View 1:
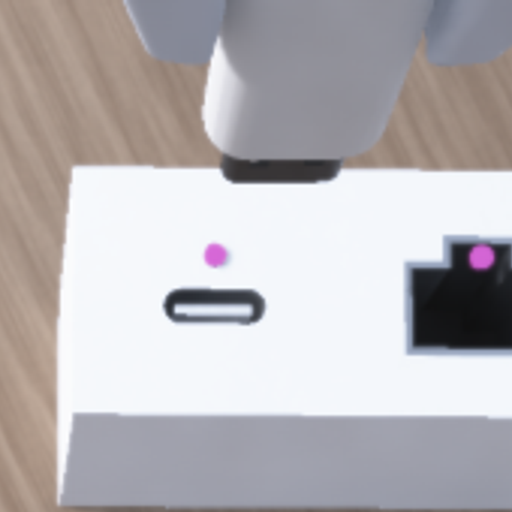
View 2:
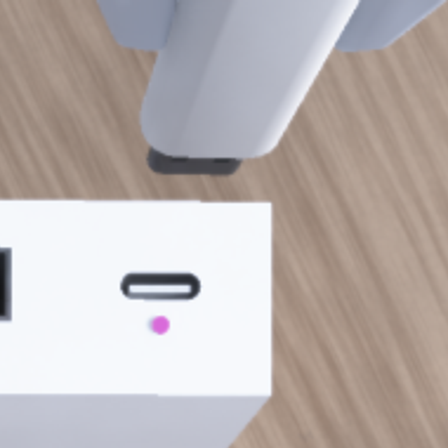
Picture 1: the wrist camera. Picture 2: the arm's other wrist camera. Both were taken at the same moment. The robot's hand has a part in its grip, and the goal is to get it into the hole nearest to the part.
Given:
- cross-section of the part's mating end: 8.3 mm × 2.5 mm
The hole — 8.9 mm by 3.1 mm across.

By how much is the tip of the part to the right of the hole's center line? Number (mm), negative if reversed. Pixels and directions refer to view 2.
-1.1
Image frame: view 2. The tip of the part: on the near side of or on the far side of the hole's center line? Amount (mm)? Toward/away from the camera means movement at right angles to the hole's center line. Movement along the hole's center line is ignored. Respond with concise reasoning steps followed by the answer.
View 2: bottom at (193, 161), hole at (160, 286)
View 1: bottom at (280, 167), hole at (214, 306)
Let g be the gap along the axis, d the offset away from view 2's camera, and s the offset to the right in view 2
s ≈ -1.1 mm
In view 2 it looks 10.6 mm out along the axis: 0.35 g + 0.94 d + 0.01 s = 10.6
In view 1 it looks 9.8 mm out along the axis: 0.38 g - 0.92 d + 0.01 s = 9.8
Solving: g = 28.0 mm, d = 0.9 mm
Answer: 0.9 mm to the far side
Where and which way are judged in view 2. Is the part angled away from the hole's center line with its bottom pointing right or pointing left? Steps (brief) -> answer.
Bottom at (193, 161)
20 mm back along its center line: (248, 37)
If it were straight, that would be at (236, 37)
The difference has a component of 12.0 px right
At about 13.92 px/mm, that's 12.0 / 13.92 = 0.9 mm
Its upper end leans asin(0.9 / 20) = 3° that way, so its bottom points left
Answer: Left
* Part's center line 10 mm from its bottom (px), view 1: (301, 91)
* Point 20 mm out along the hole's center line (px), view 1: (251, 201)
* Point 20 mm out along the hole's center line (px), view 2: (188, 211)
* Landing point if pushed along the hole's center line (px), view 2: (153, 275)
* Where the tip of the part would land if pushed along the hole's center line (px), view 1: (223, 320)
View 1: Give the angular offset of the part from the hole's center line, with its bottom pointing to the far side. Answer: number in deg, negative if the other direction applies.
1
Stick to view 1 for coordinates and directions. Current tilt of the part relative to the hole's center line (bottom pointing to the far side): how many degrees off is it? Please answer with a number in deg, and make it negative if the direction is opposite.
1
